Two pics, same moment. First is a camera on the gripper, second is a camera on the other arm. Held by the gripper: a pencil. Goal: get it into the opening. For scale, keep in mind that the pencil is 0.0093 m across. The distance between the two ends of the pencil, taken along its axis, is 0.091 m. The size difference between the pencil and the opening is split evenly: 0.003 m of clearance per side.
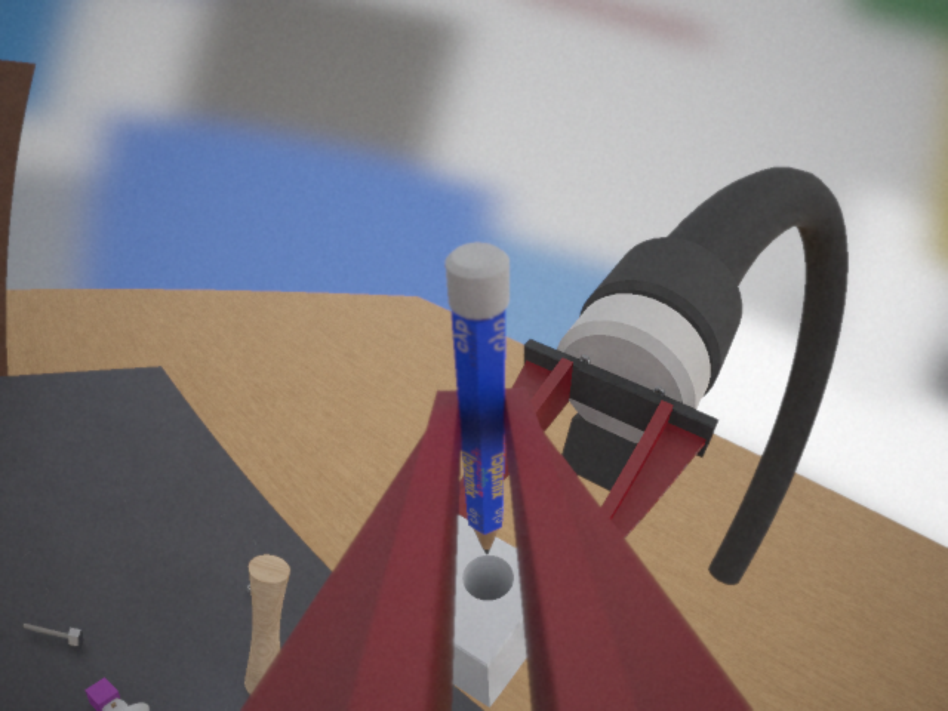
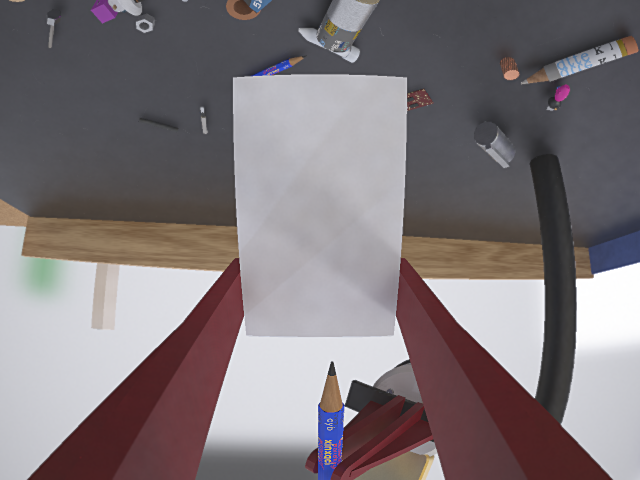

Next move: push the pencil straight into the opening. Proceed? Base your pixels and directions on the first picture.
Yes. It's lined up and straight, so push it straight in.
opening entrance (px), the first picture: [488, 577]
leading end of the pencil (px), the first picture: [486, 553]
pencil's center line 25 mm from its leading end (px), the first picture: [485, 504]
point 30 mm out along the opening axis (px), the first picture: [486, 529]
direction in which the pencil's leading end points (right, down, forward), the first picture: [0.03, 0.74, 0.67]
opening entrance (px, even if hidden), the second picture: [332, 315]
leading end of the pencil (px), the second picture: [332, 362]
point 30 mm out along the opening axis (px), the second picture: [331, 392]
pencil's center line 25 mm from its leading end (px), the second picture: [330, 416]
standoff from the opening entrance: 17 mm
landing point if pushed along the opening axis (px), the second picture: [333, 314]
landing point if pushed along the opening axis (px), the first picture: [487, 578]
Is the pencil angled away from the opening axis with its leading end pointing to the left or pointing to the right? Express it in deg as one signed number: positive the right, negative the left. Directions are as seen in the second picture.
0.0
